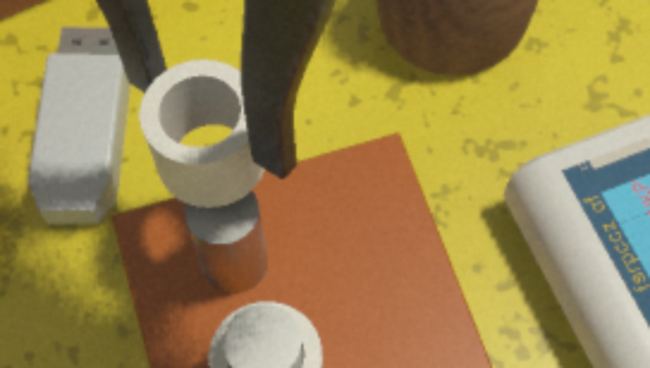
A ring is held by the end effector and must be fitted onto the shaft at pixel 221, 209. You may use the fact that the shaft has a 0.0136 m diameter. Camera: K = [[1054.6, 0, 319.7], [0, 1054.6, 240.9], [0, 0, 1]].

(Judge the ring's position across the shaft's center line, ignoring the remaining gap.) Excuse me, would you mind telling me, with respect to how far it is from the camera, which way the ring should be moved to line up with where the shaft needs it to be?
Nearer the camera
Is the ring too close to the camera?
No.
